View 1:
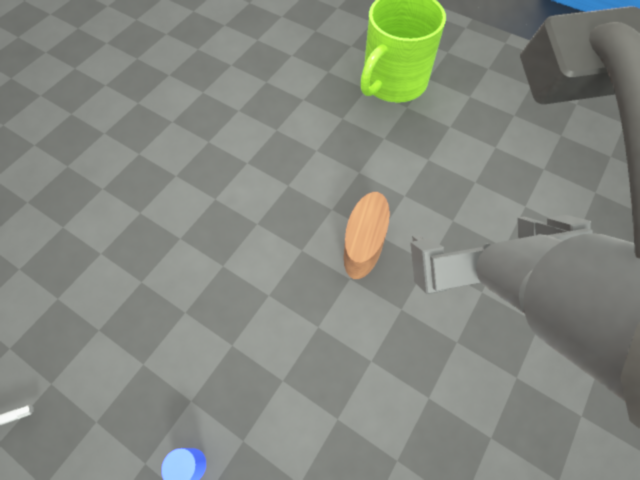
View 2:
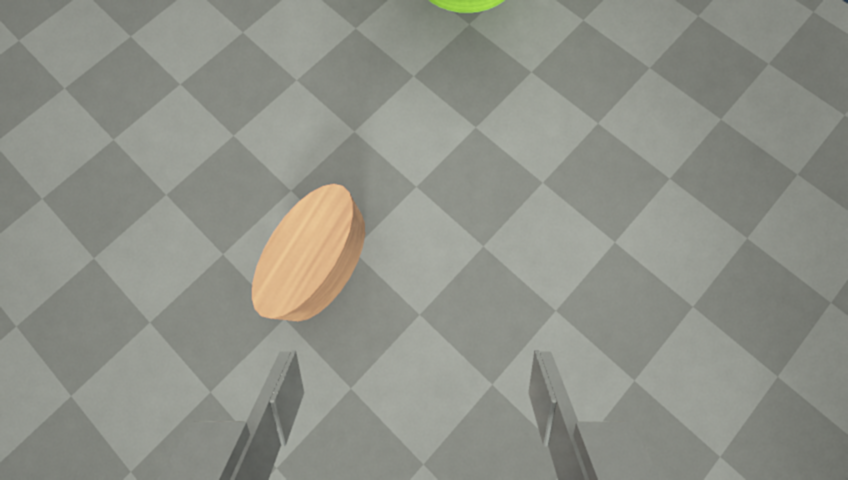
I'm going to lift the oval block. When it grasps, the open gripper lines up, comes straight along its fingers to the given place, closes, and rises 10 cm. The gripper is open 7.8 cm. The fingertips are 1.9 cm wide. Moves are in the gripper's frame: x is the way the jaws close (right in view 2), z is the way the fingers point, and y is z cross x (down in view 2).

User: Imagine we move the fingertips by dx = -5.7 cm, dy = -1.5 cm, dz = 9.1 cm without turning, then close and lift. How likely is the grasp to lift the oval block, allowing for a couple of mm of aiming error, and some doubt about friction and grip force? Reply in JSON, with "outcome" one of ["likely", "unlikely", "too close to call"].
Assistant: {"outcome": "too close to call"}

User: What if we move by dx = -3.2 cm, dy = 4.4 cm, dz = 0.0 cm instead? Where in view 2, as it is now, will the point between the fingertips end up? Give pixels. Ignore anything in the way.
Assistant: [336, 456]

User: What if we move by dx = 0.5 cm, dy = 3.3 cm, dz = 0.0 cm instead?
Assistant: [430, 437]

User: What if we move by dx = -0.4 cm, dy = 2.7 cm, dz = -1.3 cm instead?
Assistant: [404, 458]

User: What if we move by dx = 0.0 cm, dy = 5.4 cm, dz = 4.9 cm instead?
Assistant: [420, 379]
